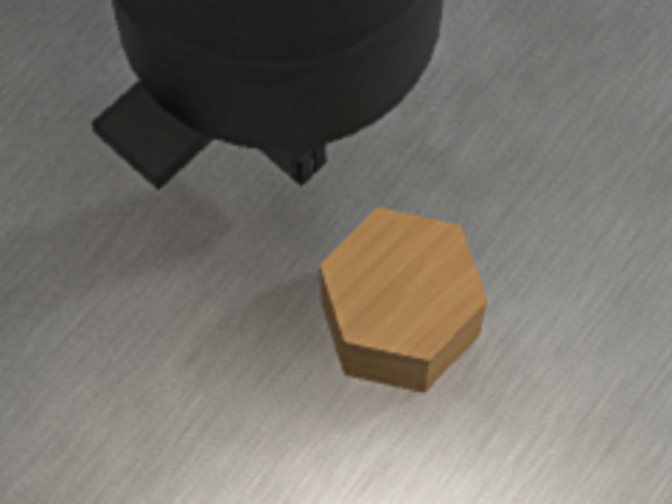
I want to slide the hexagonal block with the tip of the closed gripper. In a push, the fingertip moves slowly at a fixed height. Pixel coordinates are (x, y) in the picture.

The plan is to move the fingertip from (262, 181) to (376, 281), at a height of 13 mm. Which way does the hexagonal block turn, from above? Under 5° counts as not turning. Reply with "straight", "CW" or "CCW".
straight
